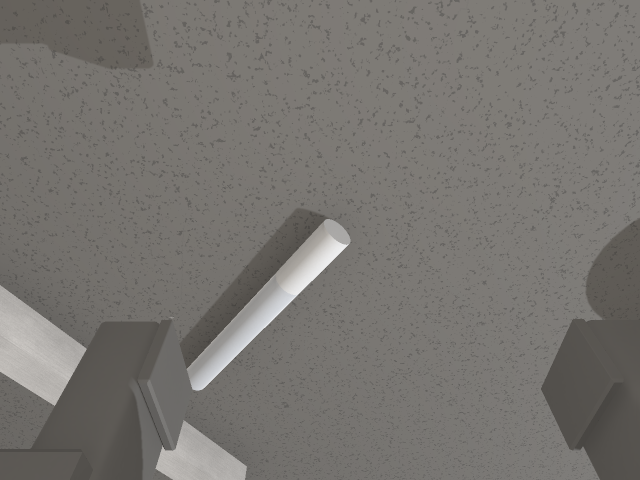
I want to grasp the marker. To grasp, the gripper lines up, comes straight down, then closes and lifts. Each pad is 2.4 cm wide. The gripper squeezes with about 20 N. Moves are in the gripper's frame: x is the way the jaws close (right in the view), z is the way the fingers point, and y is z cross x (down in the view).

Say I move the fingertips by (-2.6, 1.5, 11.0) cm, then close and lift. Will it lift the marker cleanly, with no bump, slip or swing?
No.

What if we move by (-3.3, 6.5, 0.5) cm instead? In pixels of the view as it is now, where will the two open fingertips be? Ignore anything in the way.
(122, 476) and (383, 476)

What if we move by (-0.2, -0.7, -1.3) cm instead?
(148, 385) and (582, 385)
